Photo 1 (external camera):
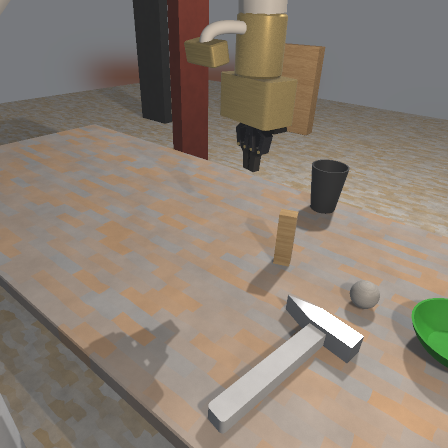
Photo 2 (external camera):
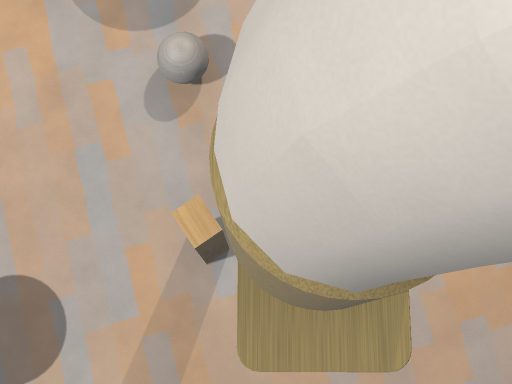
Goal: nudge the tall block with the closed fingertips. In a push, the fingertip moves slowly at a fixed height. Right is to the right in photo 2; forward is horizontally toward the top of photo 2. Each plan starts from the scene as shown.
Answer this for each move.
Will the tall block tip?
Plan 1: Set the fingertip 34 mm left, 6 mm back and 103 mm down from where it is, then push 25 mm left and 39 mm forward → Yes.
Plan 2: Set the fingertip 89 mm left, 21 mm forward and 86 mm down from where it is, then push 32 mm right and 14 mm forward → Yes.
